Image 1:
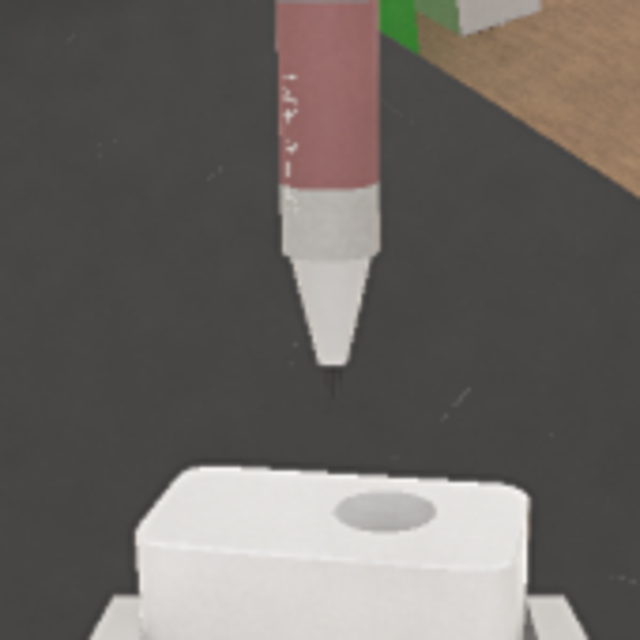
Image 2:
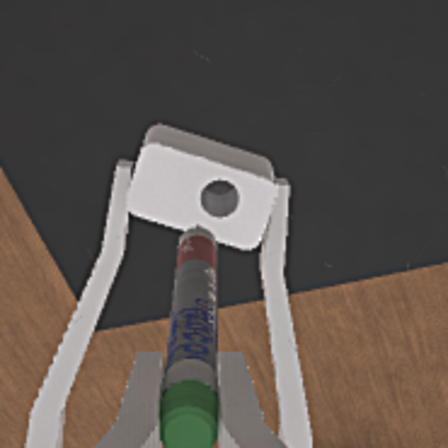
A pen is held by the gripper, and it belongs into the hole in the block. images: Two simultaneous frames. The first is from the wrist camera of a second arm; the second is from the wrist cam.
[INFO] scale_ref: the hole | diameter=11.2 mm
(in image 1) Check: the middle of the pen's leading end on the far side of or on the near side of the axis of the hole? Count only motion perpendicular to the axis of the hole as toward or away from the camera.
near side
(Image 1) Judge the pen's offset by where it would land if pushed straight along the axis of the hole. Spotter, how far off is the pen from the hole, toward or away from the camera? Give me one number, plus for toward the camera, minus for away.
+4.4 mm
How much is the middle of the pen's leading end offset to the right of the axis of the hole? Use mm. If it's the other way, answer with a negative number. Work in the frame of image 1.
-5.3
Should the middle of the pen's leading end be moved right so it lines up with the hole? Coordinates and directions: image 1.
yes
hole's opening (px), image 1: (385, 511)
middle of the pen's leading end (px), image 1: (333, 397)
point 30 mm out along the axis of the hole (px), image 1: (384, 240)
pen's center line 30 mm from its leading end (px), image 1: (328, 103)
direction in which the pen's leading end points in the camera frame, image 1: [0.01, 0.94, 0.34]
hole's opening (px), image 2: (219, 198)
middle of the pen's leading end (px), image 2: (198, 226)
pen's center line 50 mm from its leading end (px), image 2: (195, 294)
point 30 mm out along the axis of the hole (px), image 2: (220, 230)
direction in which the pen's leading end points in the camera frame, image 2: [0.04, -0.31, 0.95]
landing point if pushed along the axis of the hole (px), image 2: (199, 211)
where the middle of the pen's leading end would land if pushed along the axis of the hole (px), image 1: (335, 528)
